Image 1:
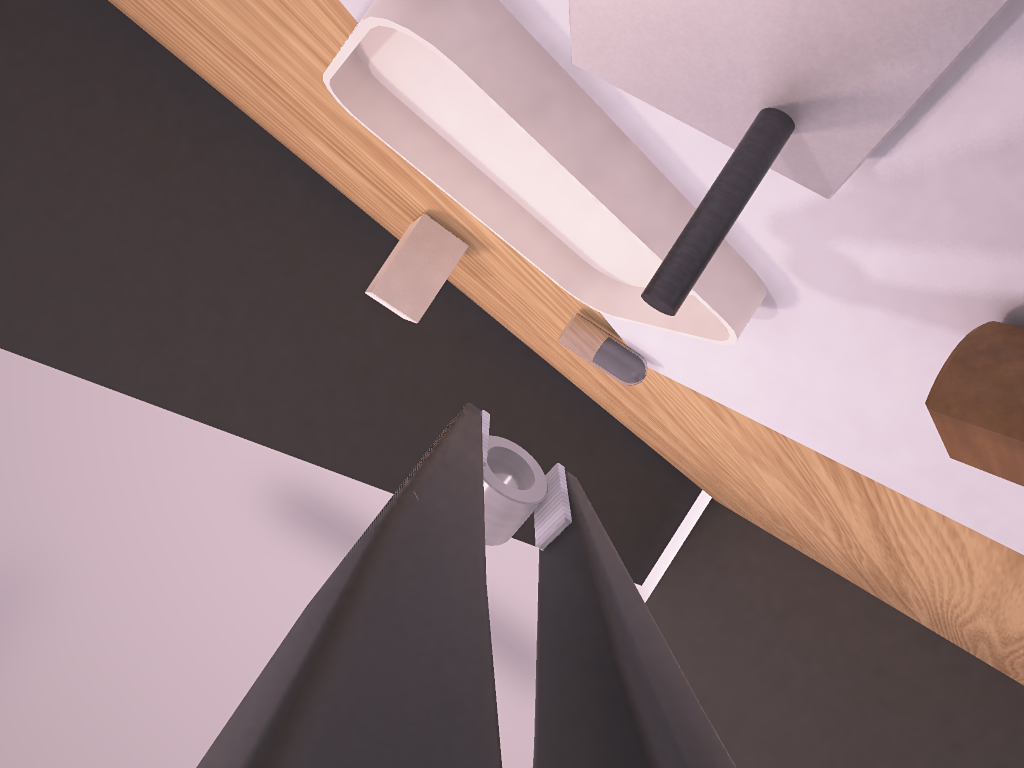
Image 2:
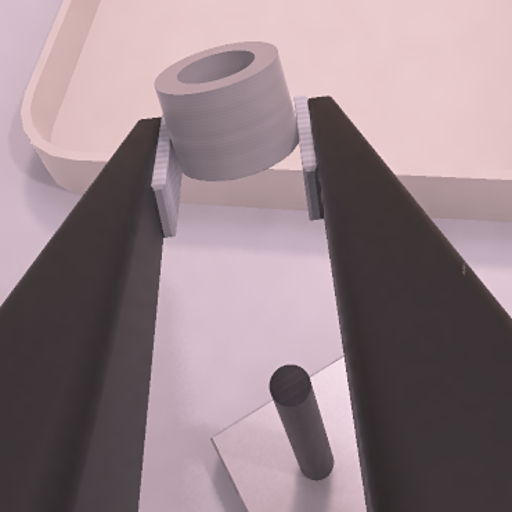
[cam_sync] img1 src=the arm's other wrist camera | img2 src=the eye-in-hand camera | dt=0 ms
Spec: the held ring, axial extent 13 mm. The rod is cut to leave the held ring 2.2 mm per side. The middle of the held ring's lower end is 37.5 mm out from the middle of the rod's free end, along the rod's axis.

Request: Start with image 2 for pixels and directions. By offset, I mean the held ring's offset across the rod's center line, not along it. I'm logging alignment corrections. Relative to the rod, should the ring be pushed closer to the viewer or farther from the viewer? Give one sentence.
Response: It should be pushed closer to the viewer.

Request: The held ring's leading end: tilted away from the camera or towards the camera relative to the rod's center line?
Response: Towards

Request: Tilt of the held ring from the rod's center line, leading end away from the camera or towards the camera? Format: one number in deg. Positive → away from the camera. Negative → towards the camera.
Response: -29.4
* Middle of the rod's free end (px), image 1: (657, 304)
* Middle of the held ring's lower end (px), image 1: (510, 467)
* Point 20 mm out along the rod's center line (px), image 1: (593, 405)
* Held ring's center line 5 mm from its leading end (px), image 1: (497, 484)
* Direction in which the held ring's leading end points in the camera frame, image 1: [0.52, -0.72, -0.46]
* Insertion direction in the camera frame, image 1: [0.55, -0.84, 0.04]
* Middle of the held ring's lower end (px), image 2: (240, 150)
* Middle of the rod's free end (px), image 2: (290, 385)
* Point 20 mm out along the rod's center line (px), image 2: (271, 330)
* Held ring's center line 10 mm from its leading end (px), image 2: (221, 86)
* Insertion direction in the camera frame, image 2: [0.17, 0.67, 0.72]
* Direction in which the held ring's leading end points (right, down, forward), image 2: [0.26, 0.92, 0.29]
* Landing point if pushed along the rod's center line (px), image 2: (278, 277)
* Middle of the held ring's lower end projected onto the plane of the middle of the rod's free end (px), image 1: (615, 306)
